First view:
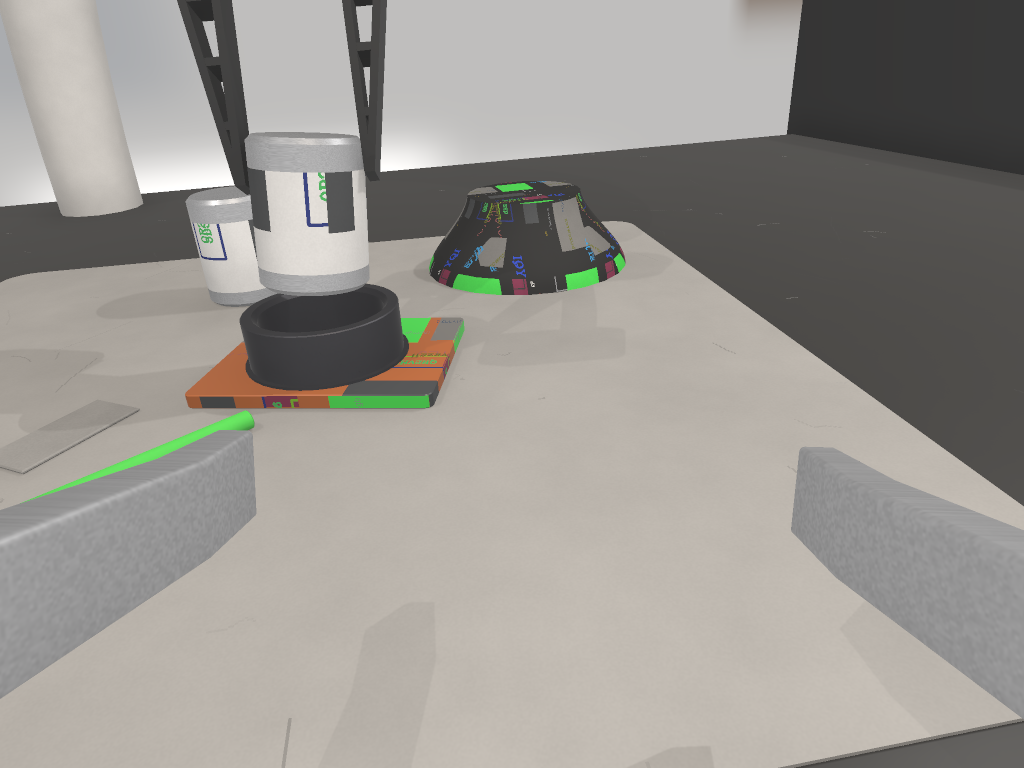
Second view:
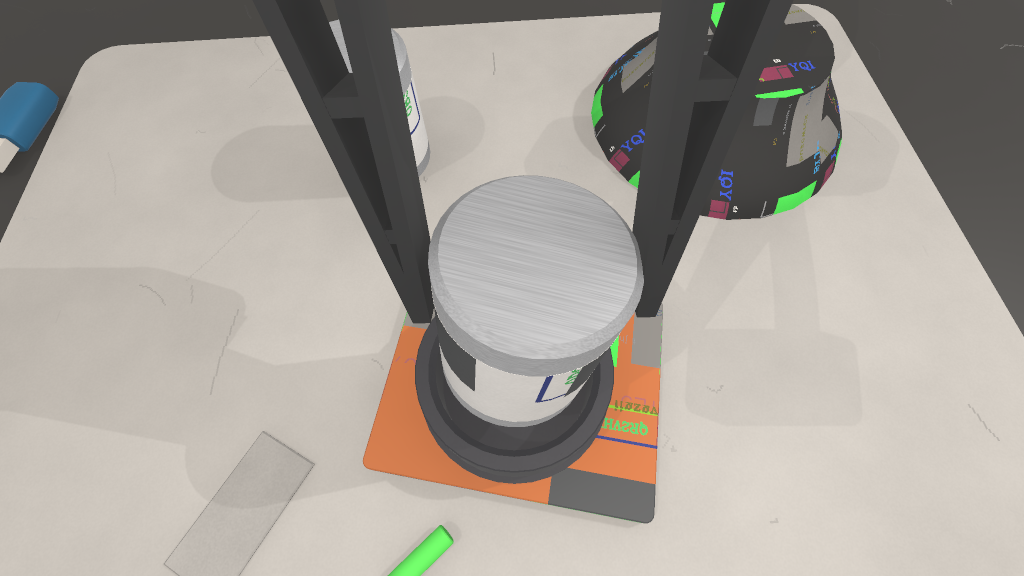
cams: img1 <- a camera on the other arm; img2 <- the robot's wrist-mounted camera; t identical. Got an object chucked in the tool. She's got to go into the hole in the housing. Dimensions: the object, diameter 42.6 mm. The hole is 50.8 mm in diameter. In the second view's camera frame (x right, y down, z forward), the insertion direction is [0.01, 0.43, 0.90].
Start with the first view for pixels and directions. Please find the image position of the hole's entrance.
[320, 306]

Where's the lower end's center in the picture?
[316, 283]

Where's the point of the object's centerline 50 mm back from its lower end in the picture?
[306, 153]

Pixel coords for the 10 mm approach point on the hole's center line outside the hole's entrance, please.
[316, 283]

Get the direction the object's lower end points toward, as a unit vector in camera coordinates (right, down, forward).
[-0.04, 0.92, 0.38]

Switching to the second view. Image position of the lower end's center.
[514, 356]

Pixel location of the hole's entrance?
[514, 365]

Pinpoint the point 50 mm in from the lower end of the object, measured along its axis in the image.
[534, 268]

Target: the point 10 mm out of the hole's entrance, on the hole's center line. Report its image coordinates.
[514, 356]

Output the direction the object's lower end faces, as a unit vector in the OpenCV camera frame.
[-0.08, 0.49, 0.87]

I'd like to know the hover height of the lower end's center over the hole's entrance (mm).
10.1 mm

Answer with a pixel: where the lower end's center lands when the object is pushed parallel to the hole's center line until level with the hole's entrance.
[514, 365]

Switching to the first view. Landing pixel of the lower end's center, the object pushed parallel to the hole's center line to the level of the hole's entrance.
[320, 306]

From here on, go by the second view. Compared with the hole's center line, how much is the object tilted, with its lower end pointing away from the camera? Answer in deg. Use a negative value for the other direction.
-4

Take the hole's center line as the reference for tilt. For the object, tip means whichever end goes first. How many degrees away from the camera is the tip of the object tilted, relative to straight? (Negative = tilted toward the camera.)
-4°

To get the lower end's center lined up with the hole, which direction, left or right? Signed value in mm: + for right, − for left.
0.0

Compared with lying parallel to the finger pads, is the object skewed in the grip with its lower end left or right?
Left

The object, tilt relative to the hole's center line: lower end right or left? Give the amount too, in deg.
Left, 5°
